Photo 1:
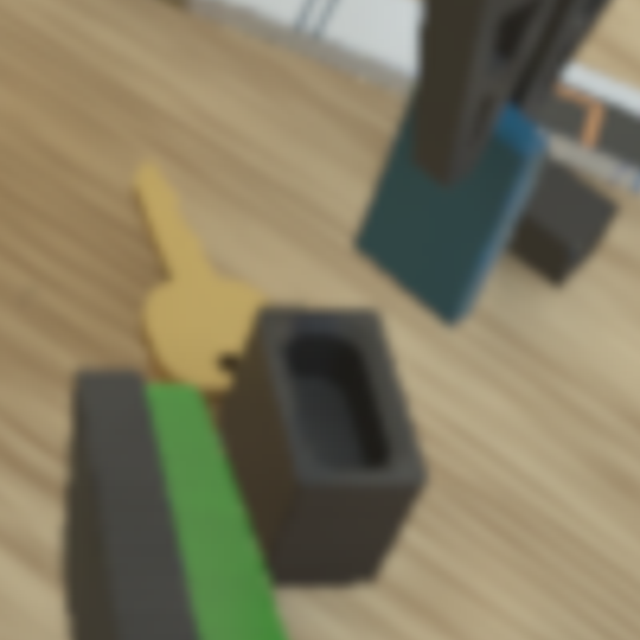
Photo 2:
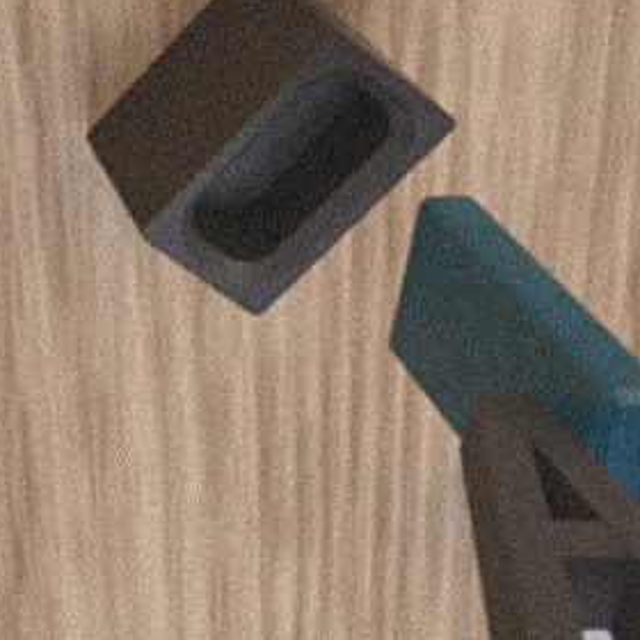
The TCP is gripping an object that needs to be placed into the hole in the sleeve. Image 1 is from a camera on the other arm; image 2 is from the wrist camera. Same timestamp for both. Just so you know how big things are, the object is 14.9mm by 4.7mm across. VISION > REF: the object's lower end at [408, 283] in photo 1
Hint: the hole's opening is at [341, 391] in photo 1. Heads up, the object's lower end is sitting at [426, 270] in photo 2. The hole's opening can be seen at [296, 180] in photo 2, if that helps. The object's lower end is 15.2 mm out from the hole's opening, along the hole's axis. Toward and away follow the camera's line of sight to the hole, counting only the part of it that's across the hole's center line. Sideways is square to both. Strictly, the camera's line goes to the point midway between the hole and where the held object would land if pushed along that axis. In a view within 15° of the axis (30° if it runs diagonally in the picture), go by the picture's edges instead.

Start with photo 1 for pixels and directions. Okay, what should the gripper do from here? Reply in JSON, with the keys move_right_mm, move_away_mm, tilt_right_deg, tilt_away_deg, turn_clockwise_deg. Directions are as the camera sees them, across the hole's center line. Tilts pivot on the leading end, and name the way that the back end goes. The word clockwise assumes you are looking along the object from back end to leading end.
{"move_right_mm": -2.0, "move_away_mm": -4.4, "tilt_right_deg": 0, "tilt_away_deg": 0, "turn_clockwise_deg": 36}
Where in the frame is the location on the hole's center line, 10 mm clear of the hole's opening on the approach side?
[367, 333]
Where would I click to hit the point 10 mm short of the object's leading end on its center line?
[436, 219]
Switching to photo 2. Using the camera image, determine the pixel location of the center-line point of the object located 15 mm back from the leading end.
[523, 379]
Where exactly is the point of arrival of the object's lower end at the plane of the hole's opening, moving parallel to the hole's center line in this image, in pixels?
[348, 181]
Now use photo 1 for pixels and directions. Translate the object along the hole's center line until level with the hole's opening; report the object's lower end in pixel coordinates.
[369, 373]
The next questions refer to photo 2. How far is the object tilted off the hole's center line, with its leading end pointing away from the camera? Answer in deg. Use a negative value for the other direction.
0
